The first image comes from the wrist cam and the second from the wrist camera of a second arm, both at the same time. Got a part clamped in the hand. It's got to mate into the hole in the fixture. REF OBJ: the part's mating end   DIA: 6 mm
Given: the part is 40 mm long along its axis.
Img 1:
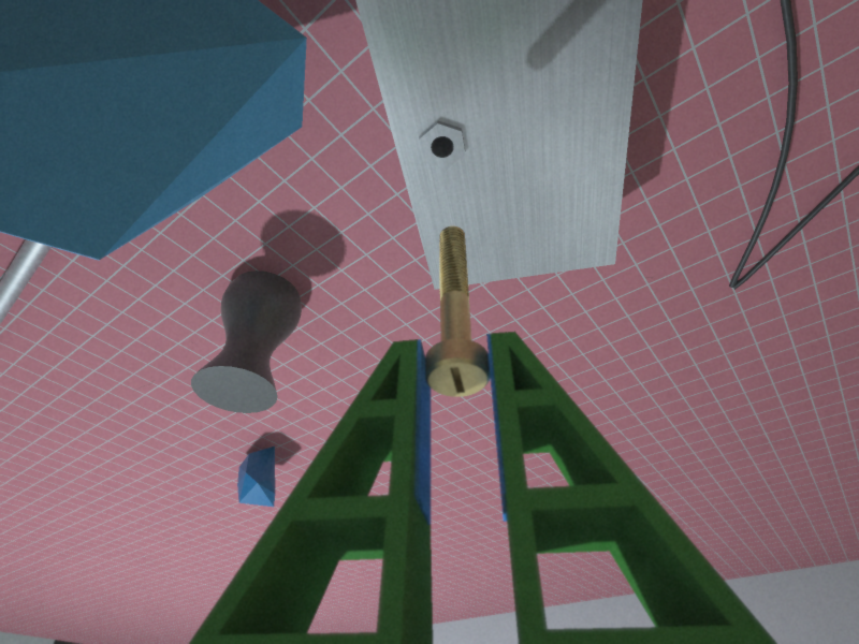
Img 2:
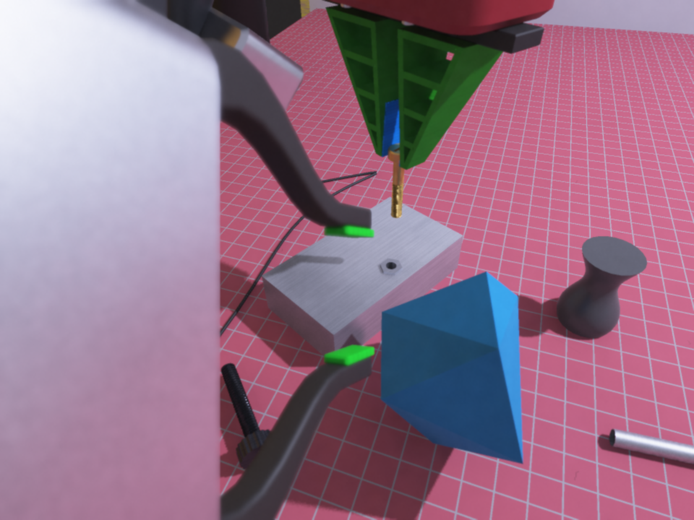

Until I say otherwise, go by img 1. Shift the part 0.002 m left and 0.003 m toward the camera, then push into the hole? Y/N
Yes. It's already straight, so go ahead.
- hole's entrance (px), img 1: (442, 147)
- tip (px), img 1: (452, 235)
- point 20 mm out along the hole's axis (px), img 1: (443, 188)
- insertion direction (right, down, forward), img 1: [0.01, -0.74, 0.67]
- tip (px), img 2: (396, 215)
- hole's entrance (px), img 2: (391, 265)
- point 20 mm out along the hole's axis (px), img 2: (392, 239)
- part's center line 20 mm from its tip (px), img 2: (397, 184)
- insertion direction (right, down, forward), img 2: [0.03, 0.74, 0.67]
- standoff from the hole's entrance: 0.034 m
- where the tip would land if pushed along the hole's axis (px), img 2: (393, 261)
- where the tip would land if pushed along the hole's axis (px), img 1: (449, 158)
